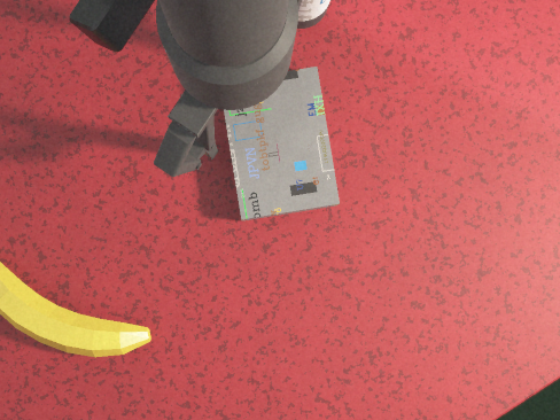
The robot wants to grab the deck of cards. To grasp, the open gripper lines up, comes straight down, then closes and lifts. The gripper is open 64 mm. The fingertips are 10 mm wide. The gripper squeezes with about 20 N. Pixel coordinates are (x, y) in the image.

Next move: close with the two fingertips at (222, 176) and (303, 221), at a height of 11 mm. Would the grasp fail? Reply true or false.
true
